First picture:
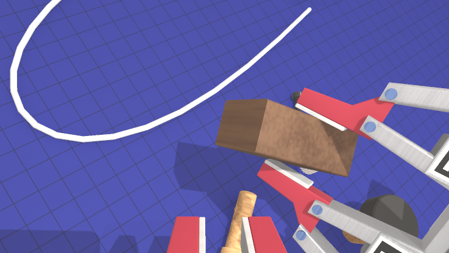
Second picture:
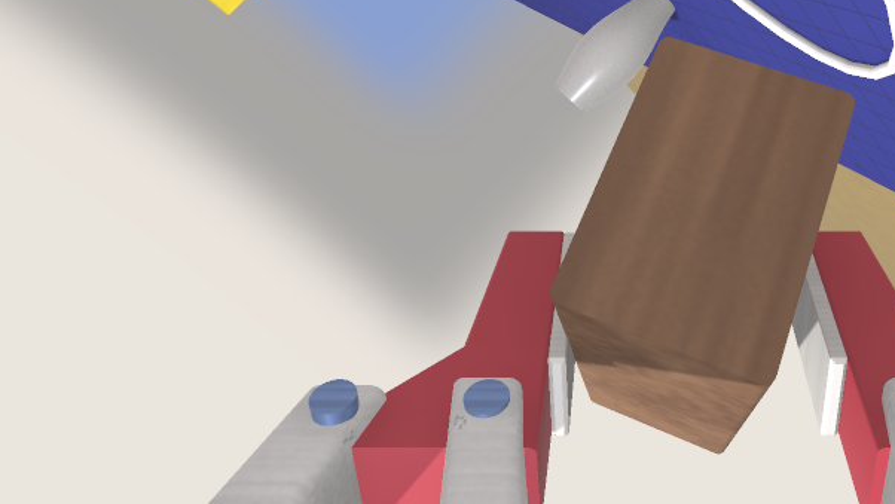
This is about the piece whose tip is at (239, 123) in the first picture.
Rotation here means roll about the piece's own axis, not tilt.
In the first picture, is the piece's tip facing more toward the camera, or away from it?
toward
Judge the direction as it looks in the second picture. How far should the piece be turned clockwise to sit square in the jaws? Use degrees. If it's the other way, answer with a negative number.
-21.4
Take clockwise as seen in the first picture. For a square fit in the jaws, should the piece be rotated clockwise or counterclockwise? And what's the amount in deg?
21.4° clockwise
